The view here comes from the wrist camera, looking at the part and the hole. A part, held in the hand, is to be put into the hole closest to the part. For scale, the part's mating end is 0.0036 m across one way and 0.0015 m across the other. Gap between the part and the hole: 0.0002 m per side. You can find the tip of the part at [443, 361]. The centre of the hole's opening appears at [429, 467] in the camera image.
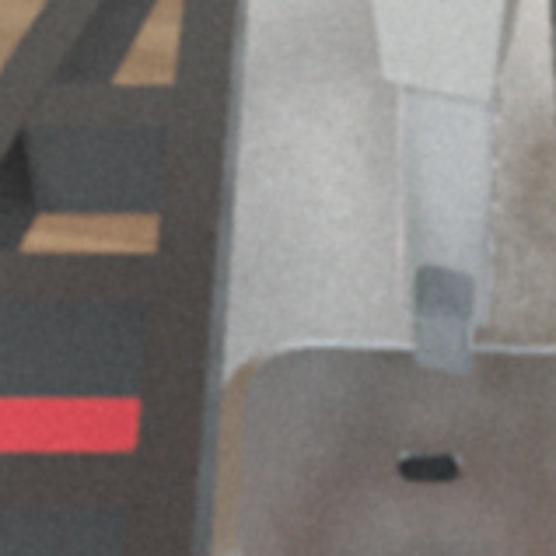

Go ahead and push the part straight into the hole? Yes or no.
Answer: No. Tilt the part's rear end 3° right, pivoting on its tip. Roll it 17° counterclockwise, as seen from its rear end. Then slide it straight in.
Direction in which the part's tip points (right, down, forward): [0.00, 0.77, 0.64]
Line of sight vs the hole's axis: 33°
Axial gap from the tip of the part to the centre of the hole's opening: 11.8 mm
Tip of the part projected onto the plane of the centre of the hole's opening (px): [431, 466]
